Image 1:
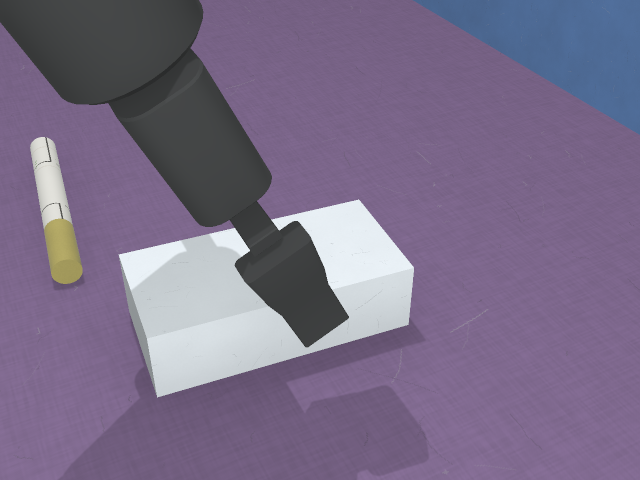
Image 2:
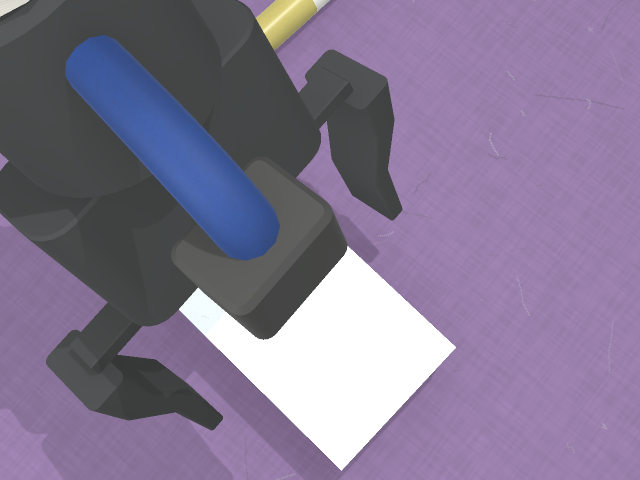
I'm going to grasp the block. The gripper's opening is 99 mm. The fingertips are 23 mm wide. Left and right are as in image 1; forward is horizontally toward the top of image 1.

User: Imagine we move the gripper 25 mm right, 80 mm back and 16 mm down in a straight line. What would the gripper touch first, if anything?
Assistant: The block
